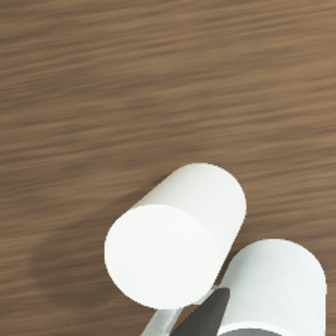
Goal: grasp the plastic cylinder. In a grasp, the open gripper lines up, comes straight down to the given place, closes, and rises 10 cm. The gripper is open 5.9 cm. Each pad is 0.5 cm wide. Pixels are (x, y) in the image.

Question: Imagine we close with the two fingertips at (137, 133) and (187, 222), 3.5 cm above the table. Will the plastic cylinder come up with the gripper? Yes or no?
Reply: No
